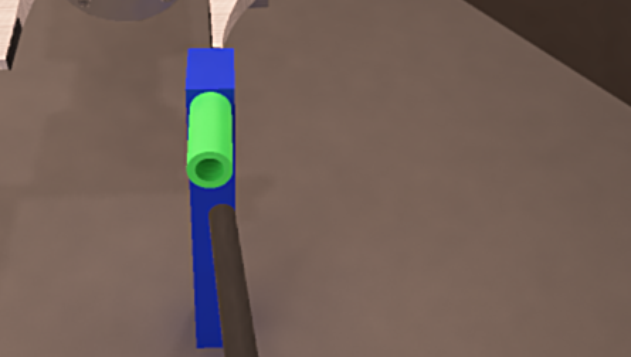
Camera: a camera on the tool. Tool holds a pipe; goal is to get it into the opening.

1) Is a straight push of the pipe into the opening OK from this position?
Not yet. Tilt the pipe's back end 5 degrees to the left and 4 degrees further from the camera, pivoting on its tip. Shift the pipe 3 mm to the left. Then guide it straight in.
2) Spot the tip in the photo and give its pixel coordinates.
(221, 214)
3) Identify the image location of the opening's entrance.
(209, 170)
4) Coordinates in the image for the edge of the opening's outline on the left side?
(195, 169)
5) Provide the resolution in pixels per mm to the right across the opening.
3.9
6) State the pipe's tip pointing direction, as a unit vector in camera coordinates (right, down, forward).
[-0.10, -0.44, 0.89]
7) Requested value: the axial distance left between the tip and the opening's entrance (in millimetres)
17
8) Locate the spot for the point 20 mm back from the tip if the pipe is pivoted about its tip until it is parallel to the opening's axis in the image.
(222, 278)
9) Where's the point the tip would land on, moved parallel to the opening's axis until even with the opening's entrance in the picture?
(221, 170)
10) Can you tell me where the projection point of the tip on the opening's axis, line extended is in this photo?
(209, 214)
